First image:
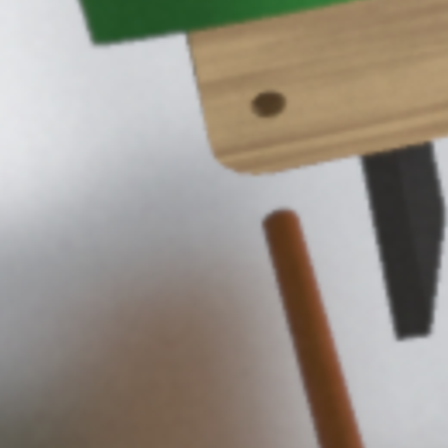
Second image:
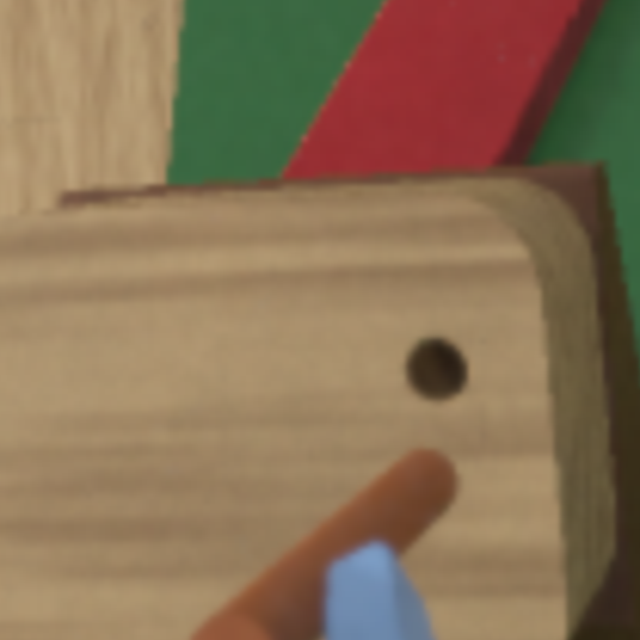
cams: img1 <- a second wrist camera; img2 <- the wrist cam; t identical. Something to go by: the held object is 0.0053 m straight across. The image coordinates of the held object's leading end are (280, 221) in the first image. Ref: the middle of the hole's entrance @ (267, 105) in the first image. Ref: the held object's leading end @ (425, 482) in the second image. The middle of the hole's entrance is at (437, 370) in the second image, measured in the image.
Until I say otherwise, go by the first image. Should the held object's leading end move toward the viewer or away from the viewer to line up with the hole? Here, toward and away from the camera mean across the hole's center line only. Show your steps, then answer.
Tip at (280, 221), hole at (267, 105)
Gap along the axis ≈ 28.2 mm
Pushed straight in, it lands at (244, 81)
Its miss has a component of 28.9 px toward the viewer
Scale that way ≈ 4.55 px/mm
Offset = 28.9 / 4.55 = 6.4 mm
=> Away
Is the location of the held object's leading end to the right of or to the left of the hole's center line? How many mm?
2.5 mm left
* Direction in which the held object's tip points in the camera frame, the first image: [-0.20, -0.60, 0.78]
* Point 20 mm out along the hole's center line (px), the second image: (400, 393)
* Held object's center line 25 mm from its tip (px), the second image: (367, 536)
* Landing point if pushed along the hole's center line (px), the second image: (475, 439)
